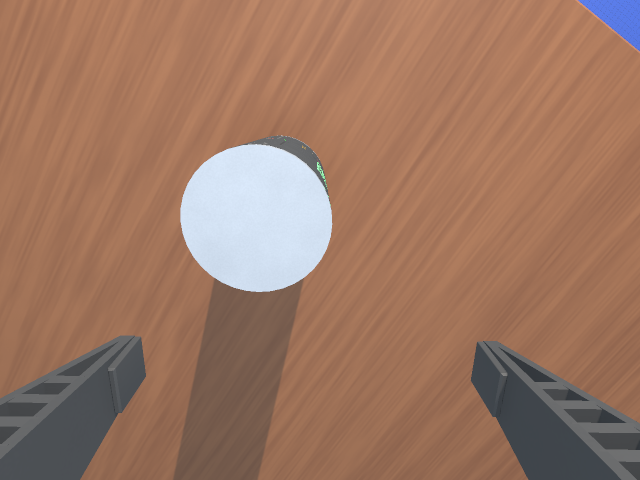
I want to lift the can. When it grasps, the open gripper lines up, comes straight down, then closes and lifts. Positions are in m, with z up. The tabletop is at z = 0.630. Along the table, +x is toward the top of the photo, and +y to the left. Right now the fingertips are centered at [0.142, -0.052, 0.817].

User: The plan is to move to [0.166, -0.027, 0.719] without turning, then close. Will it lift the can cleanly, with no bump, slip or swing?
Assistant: Yes

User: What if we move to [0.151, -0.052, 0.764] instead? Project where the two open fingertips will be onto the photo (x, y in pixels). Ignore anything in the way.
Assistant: [196, 263] and [426, 267]

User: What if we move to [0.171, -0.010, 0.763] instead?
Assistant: [89, 214] and [327, 219]

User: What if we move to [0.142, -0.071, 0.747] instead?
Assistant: [250, 267] and [454, 271]

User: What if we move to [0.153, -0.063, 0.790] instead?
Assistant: [207, 282] and [479, 287]
